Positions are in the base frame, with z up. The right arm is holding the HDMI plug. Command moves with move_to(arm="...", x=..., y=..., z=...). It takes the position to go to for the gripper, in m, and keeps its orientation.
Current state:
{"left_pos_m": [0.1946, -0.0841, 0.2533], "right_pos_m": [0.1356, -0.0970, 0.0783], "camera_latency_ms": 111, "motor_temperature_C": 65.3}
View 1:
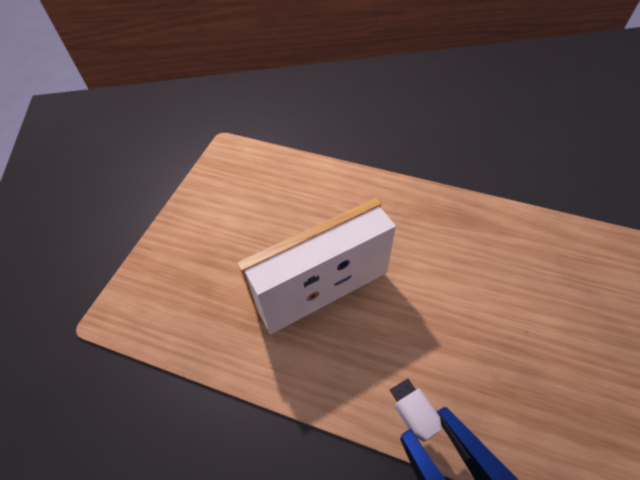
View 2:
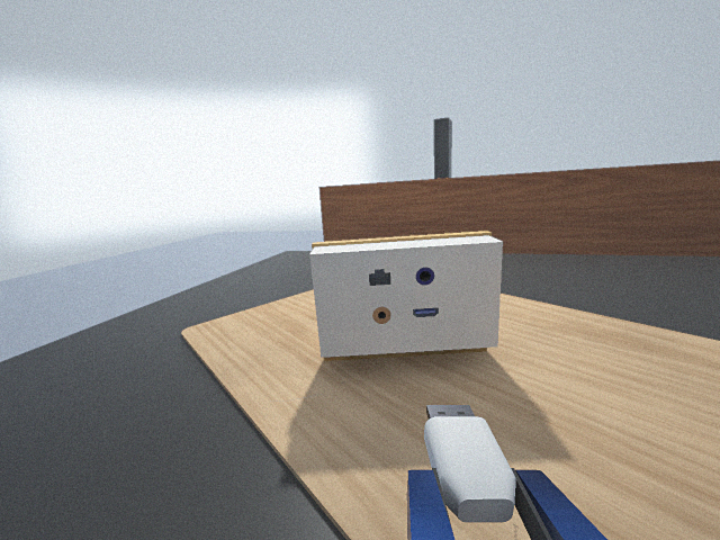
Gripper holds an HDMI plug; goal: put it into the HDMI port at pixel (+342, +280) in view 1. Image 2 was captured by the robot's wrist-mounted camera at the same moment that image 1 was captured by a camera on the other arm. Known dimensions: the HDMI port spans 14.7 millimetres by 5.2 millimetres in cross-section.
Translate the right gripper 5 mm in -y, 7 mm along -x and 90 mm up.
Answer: move_to(arm="right", x=0.1286, y=-0.1020, z=0.1683)

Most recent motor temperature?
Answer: 65.3 C
